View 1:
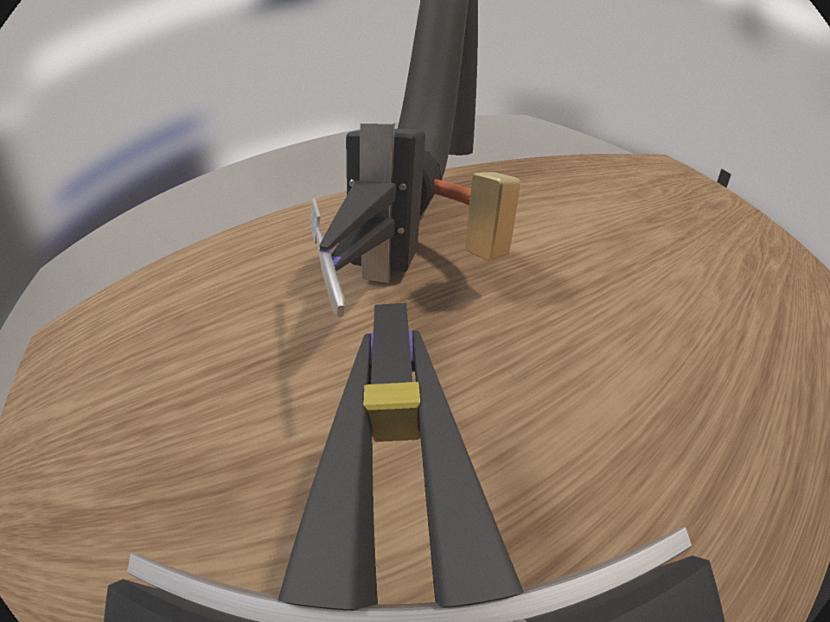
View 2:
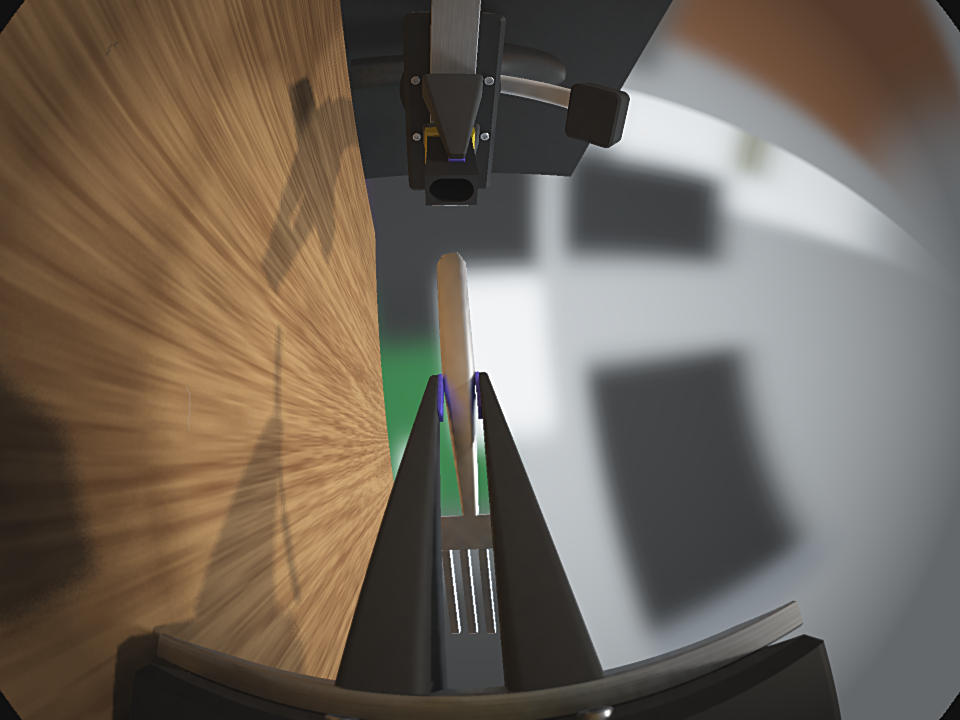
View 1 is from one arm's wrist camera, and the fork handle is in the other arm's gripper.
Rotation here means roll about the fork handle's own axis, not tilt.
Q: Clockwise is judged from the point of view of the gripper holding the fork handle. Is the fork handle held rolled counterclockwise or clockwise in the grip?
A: Counterclockwise

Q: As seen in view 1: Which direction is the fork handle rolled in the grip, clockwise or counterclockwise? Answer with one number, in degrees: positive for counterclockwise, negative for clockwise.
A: -9.8

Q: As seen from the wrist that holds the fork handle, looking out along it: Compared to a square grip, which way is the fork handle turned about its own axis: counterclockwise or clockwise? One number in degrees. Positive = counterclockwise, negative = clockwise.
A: +9.8

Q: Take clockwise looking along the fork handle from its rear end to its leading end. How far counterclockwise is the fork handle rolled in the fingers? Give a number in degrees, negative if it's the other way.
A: +9.8

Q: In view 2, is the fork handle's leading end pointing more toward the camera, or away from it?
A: Away
